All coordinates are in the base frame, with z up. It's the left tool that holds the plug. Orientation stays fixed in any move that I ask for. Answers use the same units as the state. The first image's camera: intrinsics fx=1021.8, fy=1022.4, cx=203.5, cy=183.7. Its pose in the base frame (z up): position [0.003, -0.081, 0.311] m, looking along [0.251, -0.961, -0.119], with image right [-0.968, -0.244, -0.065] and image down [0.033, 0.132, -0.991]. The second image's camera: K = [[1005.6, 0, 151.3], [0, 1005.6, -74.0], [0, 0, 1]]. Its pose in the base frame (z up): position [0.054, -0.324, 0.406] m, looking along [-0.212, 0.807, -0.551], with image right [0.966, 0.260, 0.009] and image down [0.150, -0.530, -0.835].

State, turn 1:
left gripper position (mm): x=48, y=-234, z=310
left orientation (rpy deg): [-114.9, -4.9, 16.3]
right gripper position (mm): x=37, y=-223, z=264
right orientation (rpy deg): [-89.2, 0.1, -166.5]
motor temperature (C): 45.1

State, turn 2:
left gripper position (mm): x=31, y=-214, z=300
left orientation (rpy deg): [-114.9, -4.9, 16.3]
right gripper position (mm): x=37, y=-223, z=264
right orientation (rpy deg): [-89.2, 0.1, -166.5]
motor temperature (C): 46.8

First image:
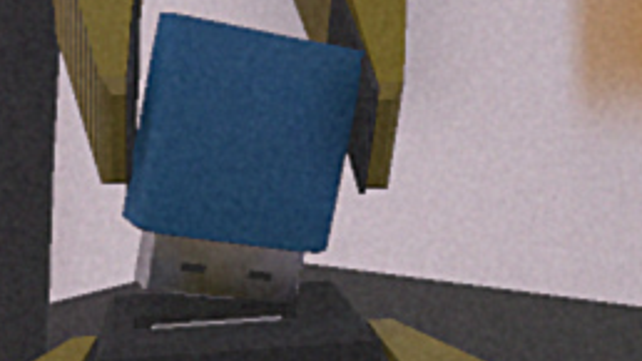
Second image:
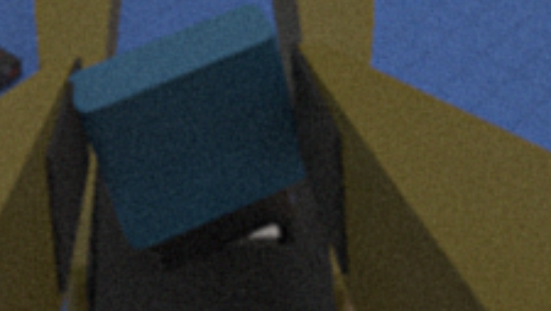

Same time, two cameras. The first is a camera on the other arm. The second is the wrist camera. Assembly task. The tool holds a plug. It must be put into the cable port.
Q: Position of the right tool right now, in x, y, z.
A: x=37, y=-223, z=264
